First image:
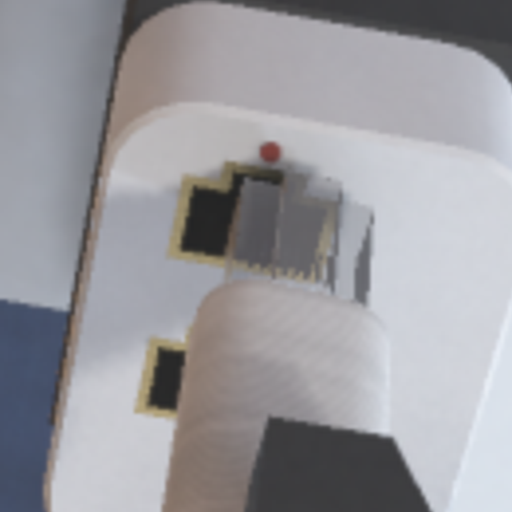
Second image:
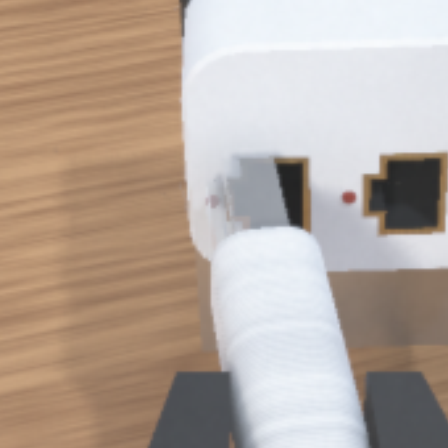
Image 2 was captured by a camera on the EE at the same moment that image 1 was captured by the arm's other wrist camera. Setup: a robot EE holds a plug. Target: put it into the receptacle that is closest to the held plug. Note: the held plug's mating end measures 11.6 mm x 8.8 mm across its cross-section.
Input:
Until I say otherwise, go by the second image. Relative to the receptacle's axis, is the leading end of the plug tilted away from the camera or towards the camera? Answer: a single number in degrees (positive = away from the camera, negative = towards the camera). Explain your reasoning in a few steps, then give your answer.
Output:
If it were straight, the plug would be seen about 41° from end-on
It's seen about 43° from end-on
Its rear end leans 43 - 41 = 2° away from the camera, so its leading end points towards the camera
Answer: -2
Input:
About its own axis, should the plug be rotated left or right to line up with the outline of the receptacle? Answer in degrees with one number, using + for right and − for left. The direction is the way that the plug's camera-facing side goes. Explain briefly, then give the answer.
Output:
Across its leading end, its midline runs from [214, 192] to [279, 187]
Matched to the receptacle, that would run from [214, 193] to [279, 186]
So it's rolled about 2° right
Answer: -2
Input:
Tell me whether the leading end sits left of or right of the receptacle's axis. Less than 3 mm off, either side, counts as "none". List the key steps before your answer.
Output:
Leading end at [247, 189], receptacle at [276, 198]
Gap along the axis ≈ 2.4 mm
Pushed straight in, it lands at [247, 178]
Its miss has a component of 28.3 px left
Scale that way ≈ 7.39 px/mm
Offset = 28.3 / 7.39 = 3.8 mm
Answer: Left
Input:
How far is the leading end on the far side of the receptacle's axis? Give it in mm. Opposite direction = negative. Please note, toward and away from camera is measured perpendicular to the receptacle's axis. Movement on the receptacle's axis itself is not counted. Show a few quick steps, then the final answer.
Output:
The second image: leading end at [247, 189], receptacle at [276, 198]
The first image: leading end at [301, 218], receptacle at [252, 229]
Let g be the gap along the axis, d the offset away from the second image's camera, and s the offset to the right in the second image
s ≈ -3.8 mm
In the second image it looks -1.3 mm out along the axis: 0.66 g + 0.75 d + 0.01 s = -1.3
In the first image it looks 4.2 mm across the axis (right is positive): -0.99 d - 0.14 s = 4.2
Solving: g = 2.3 mm, d = -3.7 mm
Answer: -3.7
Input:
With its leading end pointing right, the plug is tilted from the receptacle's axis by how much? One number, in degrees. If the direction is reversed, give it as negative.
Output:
-7
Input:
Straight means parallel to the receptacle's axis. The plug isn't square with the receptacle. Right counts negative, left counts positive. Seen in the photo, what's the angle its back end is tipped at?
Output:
-7°
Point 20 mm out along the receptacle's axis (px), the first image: [245, 376]
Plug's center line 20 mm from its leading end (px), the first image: [284, 387]
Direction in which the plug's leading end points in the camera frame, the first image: [0.12, -0.53, 0.84]
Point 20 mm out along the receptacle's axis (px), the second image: [281, 306]
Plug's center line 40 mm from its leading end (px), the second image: [298, 441]
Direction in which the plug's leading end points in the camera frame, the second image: [-0.13, -0.52, 0.84]
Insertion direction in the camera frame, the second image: [0.00, -0.50, 0.87]
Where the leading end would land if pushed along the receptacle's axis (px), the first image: [301, 202]
